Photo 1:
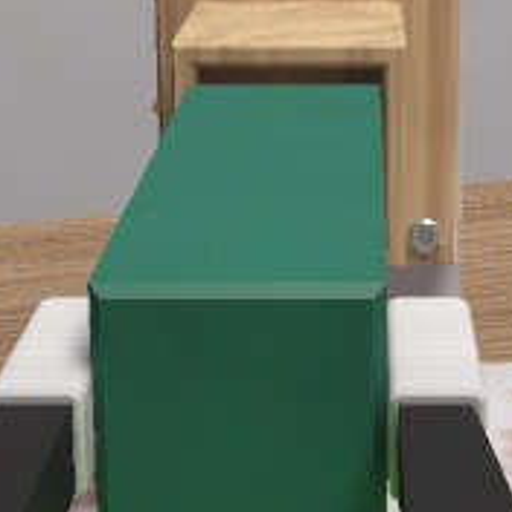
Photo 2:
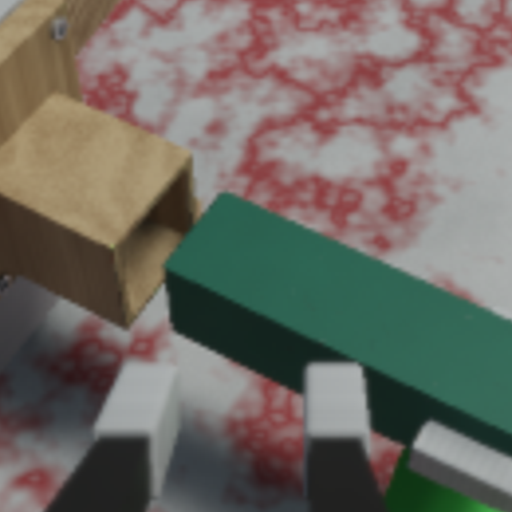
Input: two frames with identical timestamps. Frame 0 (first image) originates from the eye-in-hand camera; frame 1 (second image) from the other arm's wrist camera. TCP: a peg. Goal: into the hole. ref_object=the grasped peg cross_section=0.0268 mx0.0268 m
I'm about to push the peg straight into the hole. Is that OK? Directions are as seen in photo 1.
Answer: Yes. It's lined up and straight, so slide it straight in.
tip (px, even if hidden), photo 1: (285, 174)
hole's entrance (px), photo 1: (289, 158)
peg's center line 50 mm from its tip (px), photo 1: (265, 281)
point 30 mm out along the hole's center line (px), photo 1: (280, 212)
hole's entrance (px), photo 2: (159, 242)
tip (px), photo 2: (193, 259)
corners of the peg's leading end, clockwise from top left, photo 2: (218, 194), (222, 255), (170, 323), (162, 264)
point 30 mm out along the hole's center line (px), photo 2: (262, 292)
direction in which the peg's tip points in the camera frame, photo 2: [-0.87, -0.41, 0.28]
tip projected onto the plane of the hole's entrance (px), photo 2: (158, 242)
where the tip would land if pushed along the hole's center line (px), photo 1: (288, 157)
